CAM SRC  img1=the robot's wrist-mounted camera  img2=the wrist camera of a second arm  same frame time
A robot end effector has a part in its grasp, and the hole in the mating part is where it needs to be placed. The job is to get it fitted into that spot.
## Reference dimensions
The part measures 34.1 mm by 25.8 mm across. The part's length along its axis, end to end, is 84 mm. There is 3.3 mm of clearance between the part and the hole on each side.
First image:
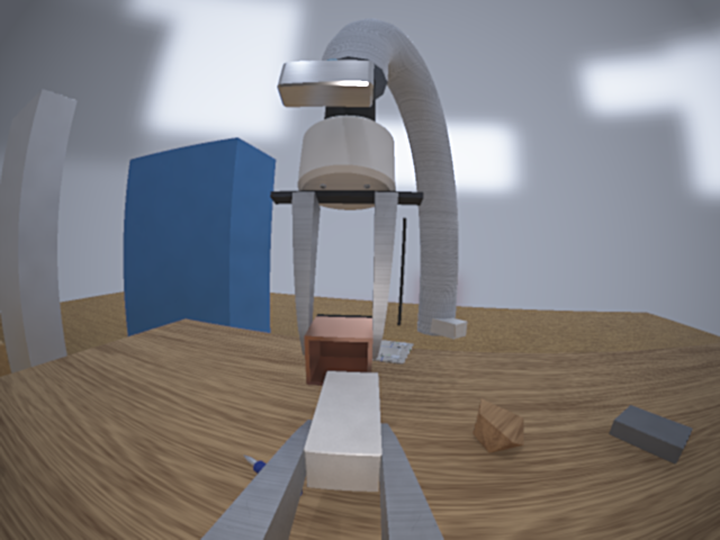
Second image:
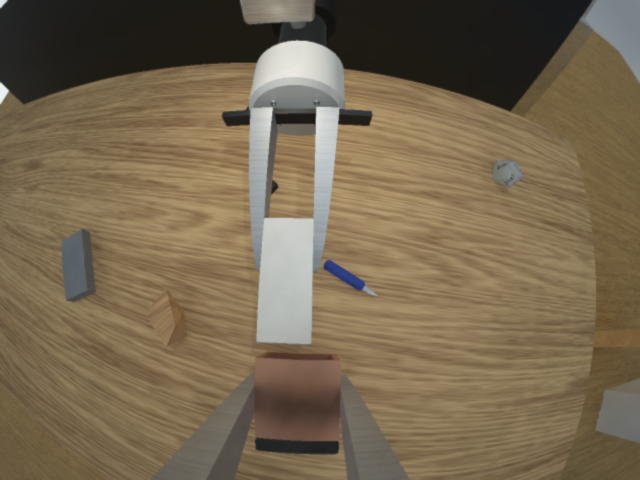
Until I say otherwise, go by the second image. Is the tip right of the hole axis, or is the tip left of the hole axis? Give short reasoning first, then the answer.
Tip at (285, 342), hole at (299, 356)
Gap along the axis ≈ 7.1 mm
Pushed straight in, it lands at (285, 353)
Its miss has a component of 14.2 px left
Scale that way ≈ 1.57 px/mm
Offset = 14.2 / 1.57 = 9.0 mm
So: left

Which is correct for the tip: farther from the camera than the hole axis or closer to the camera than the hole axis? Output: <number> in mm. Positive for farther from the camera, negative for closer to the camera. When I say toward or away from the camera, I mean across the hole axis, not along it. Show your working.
The second image: tip at (285, 342), hole at (299, 356)
The first image: tip at (352, 388), hole at (338, 362)
Let g be the gap along the axis, d the offset away from the second image's camera, and s the offset to the right in the second image
s ≈ -9.1 mm
In the second image it looks 8.8 mm out along the axis: 0.99 g + 0.11 d = 8.8
In the first image it looks 15.2 mm out along the axis: 0.43 g + 0.87 d + 0.26 s = 15.2
Solving: g = 7.0 mm, d = 16.7 mm
So: 16.7
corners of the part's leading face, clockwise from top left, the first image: (328, 371), (377, 373), (375, 403), (328, 401)
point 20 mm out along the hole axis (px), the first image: (335, 375)
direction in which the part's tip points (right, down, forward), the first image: [0.03, -0.13, 0.99]
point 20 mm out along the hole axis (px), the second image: (300, 324)
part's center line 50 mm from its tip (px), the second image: (288, 270)
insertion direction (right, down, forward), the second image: [-0.02, 0.95, -0.31]
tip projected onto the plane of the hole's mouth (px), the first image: (352, 383)
